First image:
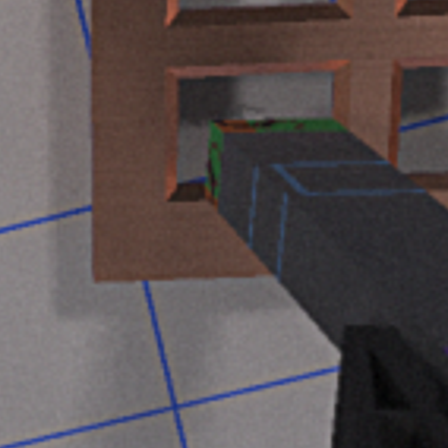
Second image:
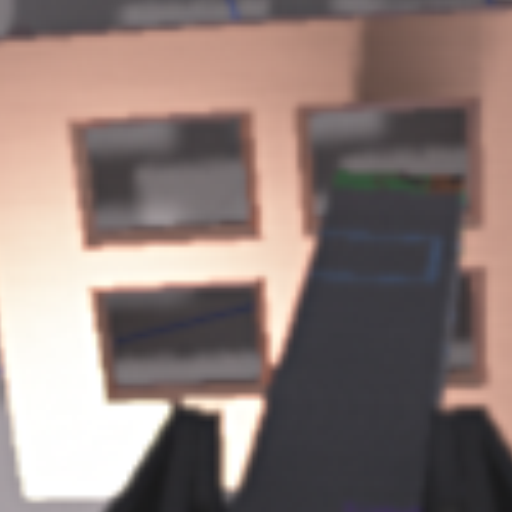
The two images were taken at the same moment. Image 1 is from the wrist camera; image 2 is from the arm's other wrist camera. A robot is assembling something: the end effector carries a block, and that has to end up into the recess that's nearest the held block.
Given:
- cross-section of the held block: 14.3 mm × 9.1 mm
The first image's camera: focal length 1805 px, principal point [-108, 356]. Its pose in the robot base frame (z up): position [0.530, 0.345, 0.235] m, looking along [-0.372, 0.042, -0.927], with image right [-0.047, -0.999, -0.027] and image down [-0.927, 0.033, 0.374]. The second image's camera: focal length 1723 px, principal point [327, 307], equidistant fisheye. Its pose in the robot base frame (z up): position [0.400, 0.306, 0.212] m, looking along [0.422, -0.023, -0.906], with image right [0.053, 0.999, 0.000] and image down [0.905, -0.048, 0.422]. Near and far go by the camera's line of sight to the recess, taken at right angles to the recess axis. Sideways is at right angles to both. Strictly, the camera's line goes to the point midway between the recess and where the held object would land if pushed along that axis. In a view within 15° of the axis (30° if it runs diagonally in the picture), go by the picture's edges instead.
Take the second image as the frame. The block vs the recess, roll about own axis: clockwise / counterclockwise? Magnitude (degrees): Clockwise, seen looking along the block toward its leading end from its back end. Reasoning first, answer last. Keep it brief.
Across its leading end, its midline runs from [337, 207] to [464, 212]
Matched to the recess, that would run from [337, 210] to [464, 209]
So it's rolled about 3° clockwise
Final answer: 3° clockwise

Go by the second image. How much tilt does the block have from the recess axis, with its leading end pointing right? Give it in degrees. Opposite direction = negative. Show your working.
Leading end at [400, 209]
50 mm back along its center line: [354, 423]
If it were straight, that would be at [423, 424]
The difference has a component of 68.4 px left
At about 11.55 px/mm, that's 68.4 / 11.55 = 5.9 mm
Its back end leans asin(5.9 / 50) = 7° that way, so its leading end points right
Final answer: 7

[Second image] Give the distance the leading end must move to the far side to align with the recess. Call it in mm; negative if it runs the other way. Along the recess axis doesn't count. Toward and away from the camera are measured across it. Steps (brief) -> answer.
The second image: leading end at [400, 209], recess at [390, 168]
The first image: leading end at [268, 157], recess at [257, 132]
Let g be the gap along the axis, d the offset away from the second image's camera, and s the offset to the right in the second image
s ≈ 0.7 mm
In the second image it looks 4.8 mm out along the axis: 0.35 g + 0.94 d = 4.8
In the first image it looks 3.1 mm out along the axis: 0.3 g - 0.84 d - 0.45 s = 3.1
Solving: g = 12.6 mm, d = 0.4 mm
Final answer: -0.4
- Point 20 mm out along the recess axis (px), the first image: [285, 178]
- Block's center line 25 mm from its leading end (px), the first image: [337, 223]
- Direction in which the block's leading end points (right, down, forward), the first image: [-0.09, -0.37, 0.92]
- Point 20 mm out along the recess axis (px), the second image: [396, 232]
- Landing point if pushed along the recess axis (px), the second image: [396, 171]
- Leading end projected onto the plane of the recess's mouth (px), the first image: [251, 129]
